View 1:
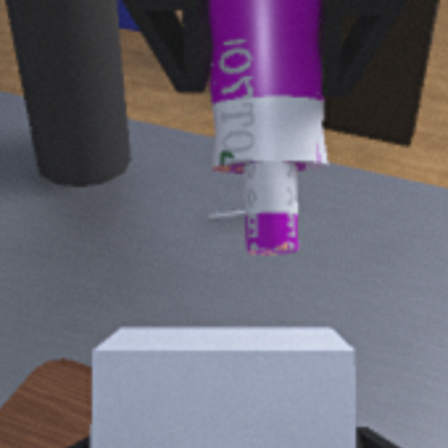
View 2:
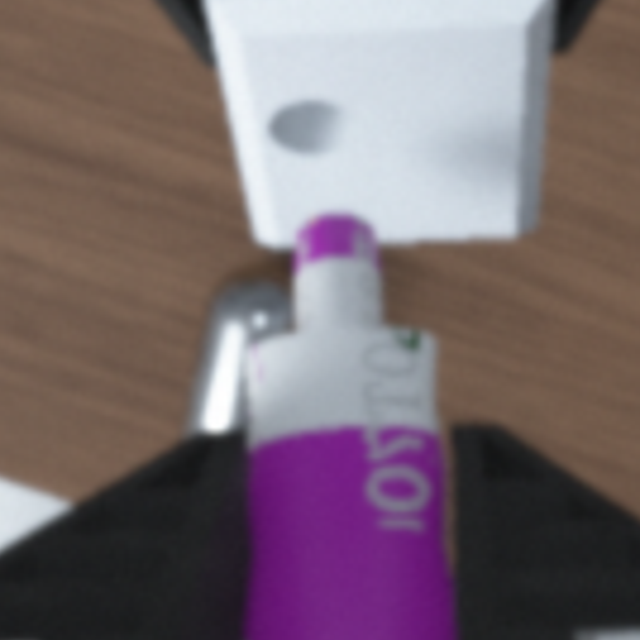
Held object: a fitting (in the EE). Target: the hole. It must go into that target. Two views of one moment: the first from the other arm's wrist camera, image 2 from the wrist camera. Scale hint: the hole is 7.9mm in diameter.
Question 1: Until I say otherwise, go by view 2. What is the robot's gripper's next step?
Move the fitting 0.0021 m to the left and 0.0014 m toward the viewer. Then push it straight in.
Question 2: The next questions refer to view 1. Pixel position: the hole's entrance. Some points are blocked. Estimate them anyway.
(287, 330)
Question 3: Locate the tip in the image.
(272, 251)
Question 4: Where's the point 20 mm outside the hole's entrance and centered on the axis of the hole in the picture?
(287, 176)
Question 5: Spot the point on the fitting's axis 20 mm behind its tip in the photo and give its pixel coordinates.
(267, 103)
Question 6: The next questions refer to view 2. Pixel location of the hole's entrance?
(312, 128)
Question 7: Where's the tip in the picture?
(335, 233)
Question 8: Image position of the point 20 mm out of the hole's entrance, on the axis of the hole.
(310, 324)
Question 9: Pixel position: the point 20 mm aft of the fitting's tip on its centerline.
(344, 450)
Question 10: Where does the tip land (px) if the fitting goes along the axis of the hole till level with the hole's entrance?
(335, 138)
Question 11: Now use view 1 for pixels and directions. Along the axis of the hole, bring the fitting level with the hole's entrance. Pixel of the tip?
(272, 330)
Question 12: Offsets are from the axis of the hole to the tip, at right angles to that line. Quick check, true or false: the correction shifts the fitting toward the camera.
True
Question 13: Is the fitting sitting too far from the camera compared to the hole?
Yes
